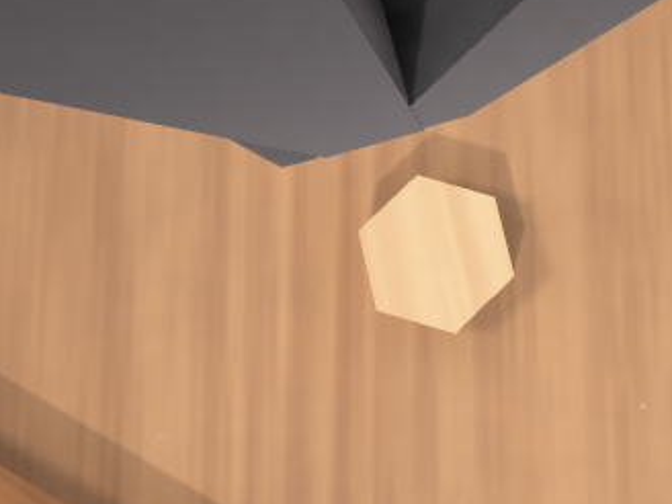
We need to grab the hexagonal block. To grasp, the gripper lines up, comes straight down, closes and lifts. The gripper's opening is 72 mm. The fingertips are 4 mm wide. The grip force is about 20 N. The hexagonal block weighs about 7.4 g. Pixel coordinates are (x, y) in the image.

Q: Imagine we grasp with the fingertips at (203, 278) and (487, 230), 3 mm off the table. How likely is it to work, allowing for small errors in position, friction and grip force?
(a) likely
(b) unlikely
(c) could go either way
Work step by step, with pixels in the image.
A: Way in: a finger hits the hexagonal block at (490, 219).
Answer: b
